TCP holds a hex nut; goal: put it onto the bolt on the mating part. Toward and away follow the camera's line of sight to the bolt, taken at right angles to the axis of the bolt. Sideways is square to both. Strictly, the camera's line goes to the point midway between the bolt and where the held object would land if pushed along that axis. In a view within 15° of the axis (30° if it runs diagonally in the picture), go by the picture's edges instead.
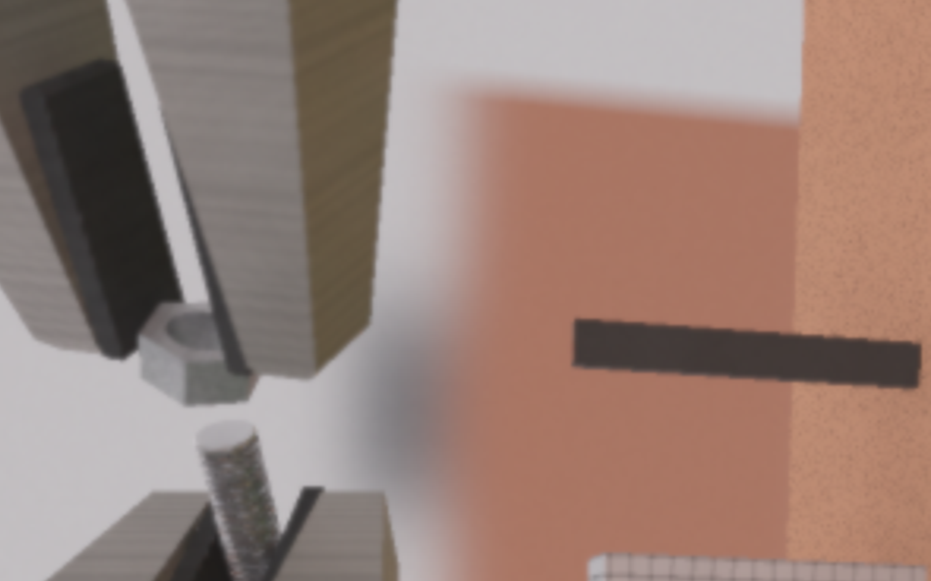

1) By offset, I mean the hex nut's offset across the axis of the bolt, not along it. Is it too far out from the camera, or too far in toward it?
Too far out from the camera, 1.3 mm.
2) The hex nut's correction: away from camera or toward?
Toward the camera.
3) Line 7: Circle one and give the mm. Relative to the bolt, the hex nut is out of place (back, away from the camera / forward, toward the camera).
Back, away from the camera, 1.3 mm
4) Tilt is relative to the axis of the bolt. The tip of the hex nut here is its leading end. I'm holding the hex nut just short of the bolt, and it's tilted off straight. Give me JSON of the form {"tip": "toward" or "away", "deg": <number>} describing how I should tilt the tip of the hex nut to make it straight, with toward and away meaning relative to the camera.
{"tip": "toward", "deg": 11}
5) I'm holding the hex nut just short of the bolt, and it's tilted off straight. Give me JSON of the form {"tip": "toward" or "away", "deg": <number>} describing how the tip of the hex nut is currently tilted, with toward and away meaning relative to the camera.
{"tip": "away", "deg": 11}
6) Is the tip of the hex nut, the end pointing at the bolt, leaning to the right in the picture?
No
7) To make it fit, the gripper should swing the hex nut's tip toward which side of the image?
Right
